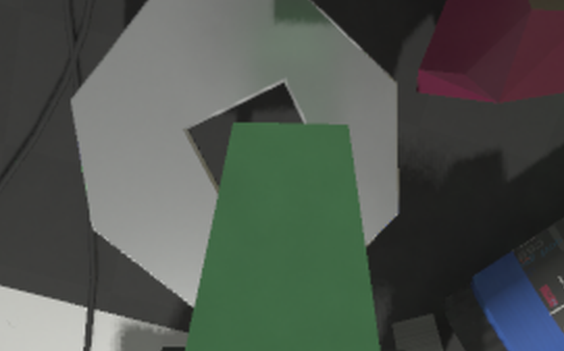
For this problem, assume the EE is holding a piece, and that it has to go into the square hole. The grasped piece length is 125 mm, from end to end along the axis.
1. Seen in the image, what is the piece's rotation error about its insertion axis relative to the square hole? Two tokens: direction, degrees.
clockwise 27
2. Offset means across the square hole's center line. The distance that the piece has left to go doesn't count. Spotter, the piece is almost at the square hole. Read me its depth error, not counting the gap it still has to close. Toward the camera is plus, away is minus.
+6.8 mm
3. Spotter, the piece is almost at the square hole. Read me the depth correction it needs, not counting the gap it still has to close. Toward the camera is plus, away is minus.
-6.8 mm
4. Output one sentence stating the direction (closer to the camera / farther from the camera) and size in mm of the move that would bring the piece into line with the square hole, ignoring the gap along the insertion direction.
Move it 6.8 mm farther from the camera.
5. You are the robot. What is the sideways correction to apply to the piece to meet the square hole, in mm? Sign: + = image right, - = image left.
-8.8 mm
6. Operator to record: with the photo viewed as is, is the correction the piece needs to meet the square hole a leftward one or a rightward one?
Leftward
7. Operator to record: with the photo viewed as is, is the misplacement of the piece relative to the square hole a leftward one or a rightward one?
Rightward
